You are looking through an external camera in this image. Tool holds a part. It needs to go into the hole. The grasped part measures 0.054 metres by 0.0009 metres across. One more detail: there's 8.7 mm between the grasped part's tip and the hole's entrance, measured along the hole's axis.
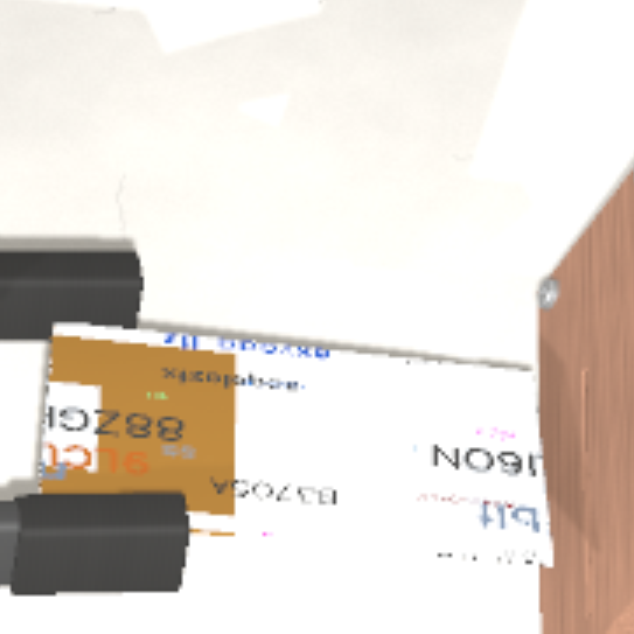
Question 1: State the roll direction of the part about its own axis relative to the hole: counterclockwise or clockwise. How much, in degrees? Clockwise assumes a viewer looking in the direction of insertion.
Counterclockwise, 13.0 deg
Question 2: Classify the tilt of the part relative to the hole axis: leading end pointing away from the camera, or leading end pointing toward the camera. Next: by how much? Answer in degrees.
Toward, 11.5 deg
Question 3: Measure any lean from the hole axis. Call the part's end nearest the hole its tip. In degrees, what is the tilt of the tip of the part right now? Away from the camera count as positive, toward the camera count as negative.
-11.5°
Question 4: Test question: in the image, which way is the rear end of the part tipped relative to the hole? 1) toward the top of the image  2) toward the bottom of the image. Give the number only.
2
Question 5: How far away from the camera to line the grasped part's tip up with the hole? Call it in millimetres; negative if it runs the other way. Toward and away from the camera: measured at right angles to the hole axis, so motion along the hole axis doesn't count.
-1.1
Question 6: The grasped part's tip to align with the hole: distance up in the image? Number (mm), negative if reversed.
-1.3
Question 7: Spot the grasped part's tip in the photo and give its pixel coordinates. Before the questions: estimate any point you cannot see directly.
(542, 465)
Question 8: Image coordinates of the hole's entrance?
(586, 488)
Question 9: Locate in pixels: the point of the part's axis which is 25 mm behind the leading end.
(401, 451)
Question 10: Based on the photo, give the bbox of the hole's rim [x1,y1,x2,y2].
[582, 371, 591, 611]
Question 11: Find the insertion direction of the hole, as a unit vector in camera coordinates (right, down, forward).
[0.86, 0.36, 0.37]
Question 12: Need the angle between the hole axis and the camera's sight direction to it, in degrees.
67.8 deg
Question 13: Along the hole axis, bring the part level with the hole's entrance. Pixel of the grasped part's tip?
(586, 480)
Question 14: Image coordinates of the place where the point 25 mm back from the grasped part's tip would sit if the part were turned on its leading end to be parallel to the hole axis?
(414, 423)
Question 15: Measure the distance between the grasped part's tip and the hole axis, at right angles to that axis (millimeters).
1.7 mm
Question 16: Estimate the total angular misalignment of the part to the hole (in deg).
16.7 deg
